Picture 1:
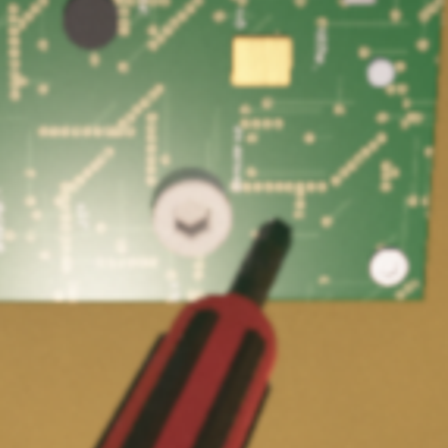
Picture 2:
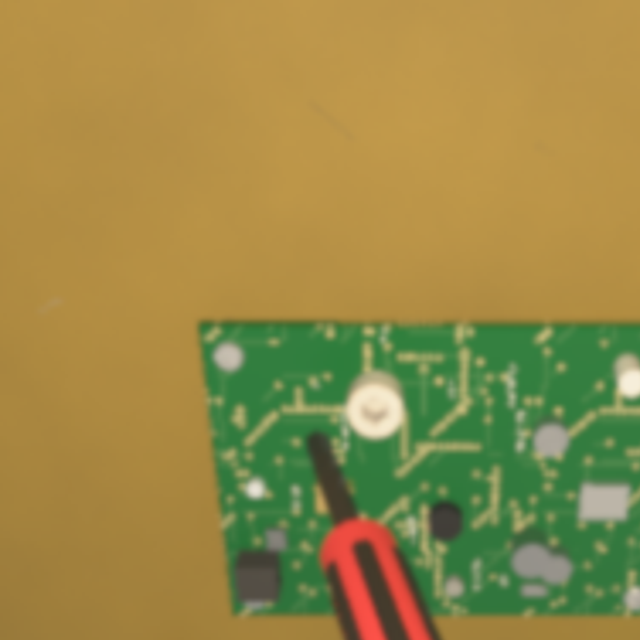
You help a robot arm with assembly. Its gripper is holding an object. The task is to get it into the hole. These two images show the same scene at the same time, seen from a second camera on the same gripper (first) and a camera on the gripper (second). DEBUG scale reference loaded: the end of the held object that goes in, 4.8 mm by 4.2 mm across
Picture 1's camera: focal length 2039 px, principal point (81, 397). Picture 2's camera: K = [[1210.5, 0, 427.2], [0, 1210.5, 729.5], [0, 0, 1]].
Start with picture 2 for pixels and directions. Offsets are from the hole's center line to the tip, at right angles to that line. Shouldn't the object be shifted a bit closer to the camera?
Yes

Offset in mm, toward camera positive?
-2.8 mm

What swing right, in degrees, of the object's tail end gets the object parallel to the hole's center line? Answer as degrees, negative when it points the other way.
-13
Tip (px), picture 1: (276, 233)
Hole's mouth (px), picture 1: (192, 219)
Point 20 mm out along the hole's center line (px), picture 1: (201, 267)
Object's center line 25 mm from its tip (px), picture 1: (246, 296)
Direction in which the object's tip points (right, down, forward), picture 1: [0.23, -0.36, 0.90]
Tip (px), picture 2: (316, 441)
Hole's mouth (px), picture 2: (374, 412)
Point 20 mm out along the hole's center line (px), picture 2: (370, 460)
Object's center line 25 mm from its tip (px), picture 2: (340, 505)
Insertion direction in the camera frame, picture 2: [0.00, -0.62, 0.78]
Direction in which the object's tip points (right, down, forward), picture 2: [-0.23, -0.61, 0.76]
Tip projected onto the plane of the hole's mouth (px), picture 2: (320, 418)
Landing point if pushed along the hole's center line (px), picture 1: (269, 211)
